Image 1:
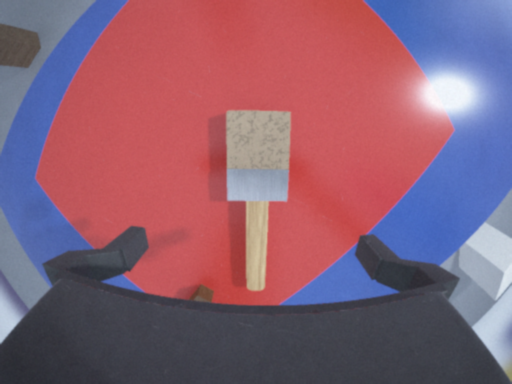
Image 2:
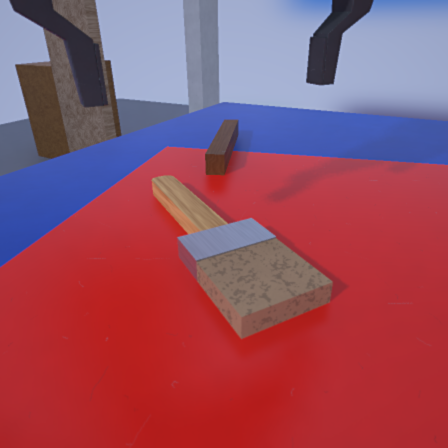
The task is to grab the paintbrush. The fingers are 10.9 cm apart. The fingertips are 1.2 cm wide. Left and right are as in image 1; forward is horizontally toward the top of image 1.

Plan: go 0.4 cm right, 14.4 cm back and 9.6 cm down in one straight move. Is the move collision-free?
No.
